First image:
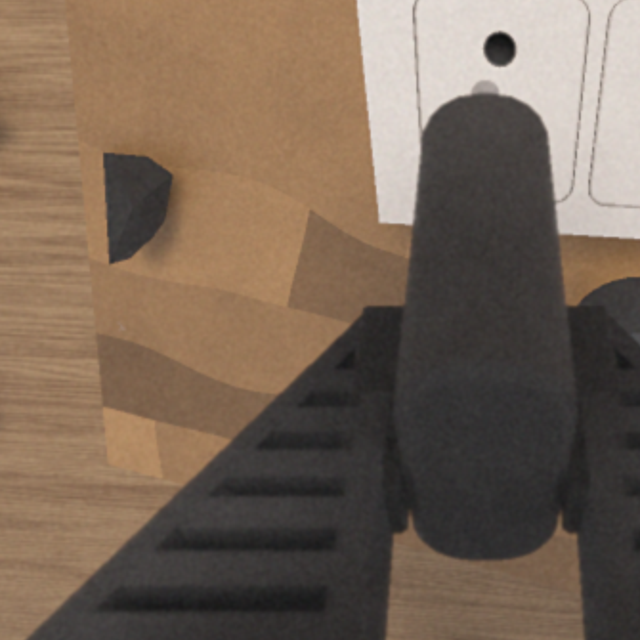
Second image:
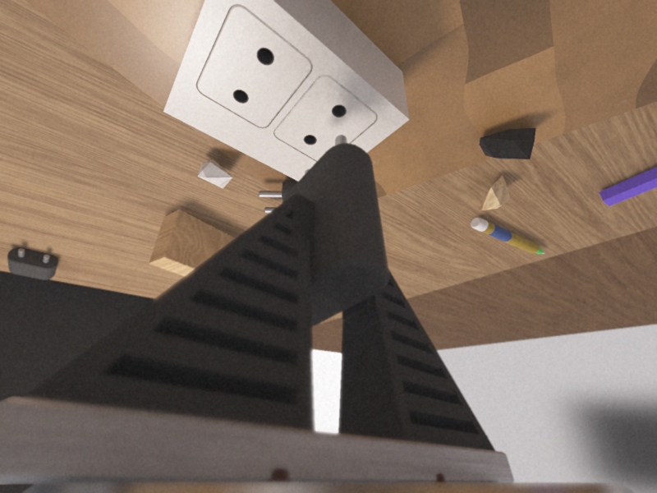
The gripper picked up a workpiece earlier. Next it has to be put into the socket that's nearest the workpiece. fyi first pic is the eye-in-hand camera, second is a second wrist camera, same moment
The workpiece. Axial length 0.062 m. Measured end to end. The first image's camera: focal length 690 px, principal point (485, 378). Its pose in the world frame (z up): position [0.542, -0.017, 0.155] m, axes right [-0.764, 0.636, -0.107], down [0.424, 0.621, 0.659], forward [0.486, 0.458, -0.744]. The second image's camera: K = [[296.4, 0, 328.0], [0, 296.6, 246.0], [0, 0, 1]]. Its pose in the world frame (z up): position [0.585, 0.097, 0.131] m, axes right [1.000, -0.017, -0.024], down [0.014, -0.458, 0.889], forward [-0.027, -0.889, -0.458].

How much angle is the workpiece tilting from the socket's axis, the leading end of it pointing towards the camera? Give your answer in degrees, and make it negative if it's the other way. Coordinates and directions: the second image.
-11.5

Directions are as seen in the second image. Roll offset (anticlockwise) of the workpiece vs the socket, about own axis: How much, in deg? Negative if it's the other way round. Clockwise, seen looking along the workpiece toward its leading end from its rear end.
0.0

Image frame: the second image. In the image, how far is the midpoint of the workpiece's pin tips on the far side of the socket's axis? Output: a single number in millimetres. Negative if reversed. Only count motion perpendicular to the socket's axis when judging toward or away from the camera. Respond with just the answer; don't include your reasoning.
0

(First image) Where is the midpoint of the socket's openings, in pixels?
(498, 106)

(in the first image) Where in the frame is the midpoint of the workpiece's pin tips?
(485, 148)

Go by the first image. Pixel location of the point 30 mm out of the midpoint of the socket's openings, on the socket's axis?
(479, 181)

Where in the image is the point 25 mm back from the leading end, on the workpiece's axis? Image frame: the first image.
(485, 251)

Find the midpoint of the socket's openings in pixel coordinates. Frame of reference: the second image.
(323, 126)

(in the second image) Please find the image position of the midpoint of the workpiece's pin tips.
(324, 156)

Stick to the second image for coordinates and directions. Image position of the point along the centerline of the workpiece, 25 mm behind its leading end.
(324, 201)

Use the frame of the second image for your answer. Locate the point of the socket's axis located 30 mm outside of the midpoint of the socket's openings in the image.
(321, 184)

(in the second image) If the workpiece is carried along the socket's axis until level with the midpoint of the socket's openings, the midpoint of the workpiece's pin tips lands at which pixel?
(325, 126)

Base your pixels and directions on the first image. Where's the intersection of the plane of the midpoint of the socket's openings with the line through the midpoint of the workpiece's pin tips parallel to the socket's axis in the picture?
(495, 109)
